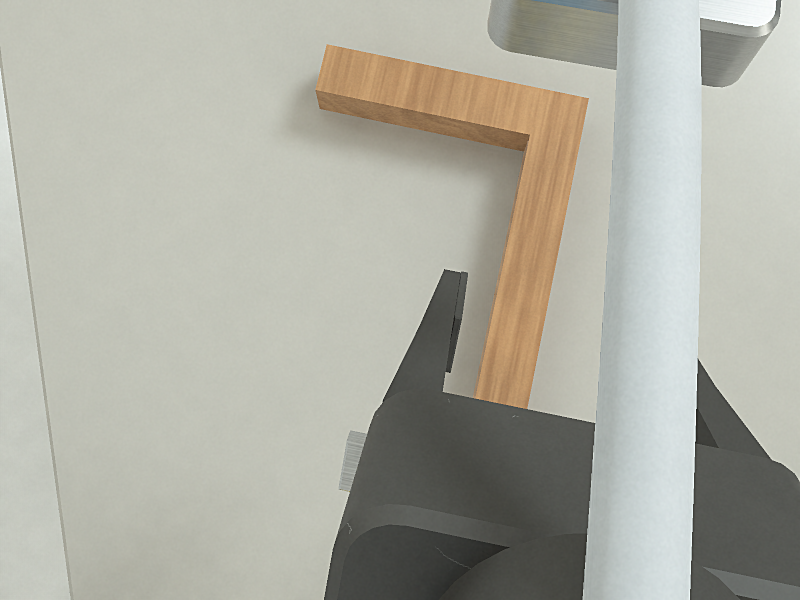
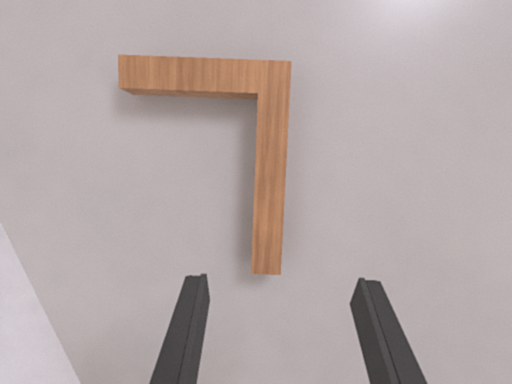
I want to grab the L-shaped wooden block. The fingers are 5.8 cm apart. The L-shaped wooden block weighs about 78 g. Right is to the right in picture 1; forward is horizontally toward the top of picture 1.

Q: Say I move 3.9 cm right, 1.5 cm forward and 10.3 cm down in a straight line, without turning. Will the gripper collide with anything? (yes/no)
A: yes
